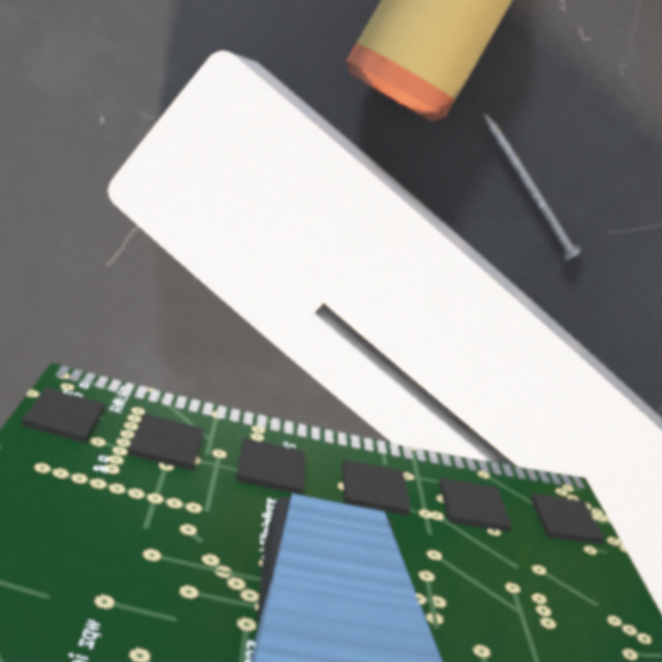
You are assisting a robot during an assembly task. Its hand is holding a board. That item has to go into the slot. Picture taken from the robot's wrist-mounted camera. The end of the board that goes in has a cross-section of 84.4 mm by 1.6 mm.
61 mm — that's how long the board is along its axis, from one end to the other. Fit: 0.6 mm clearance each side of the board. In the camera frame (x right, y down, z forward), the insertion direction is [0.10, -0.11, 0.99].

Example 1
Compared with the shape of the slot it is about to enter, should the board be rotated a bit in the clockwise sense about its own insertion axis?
Yes
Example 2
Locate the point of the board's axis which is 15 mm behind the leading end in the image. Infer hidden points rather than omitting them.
(327, 485)
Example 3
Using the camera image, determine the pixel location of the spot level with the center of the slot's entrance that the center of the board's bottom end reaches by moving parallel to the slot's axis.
(344, 360)
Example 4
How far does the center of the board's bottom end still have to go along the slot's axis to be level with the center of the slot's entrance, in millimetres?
37.3 mm
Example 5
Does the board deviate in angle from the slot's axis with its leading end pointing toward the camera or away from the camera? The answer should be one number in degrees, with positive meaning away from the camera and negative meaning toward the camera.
-6
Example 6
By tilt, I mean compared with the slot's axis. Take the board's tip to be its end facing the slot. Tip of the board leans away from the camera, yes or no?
No
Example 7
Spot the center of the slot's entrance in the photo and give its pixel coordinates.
(483, 446)
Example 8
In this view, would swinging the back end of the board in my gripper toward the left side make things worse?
No
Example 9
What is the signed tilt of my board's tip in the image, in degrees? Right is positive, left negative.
-6°
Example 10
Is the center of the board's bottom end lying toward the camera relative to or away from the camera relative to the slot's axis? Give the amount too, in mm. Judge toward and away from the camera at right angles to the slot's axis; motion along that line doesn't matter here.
toward, 18.9 mm
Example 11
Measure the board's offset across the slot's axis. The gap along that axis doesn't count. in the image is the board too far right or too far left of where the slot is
too far left
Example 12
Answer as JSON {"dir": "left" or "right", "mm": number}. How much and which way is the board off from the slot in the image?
{"dir": "left", "mm": 26.6}
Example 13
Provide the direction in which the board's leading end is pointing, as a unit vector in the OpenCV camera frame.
[0.00, -0.21, 0.98]
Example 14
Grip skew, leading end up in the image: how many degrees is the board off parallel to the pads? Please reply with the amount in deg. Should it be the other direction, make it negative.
0
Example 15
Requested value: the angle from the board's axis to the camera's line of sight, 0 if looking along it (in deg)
28°
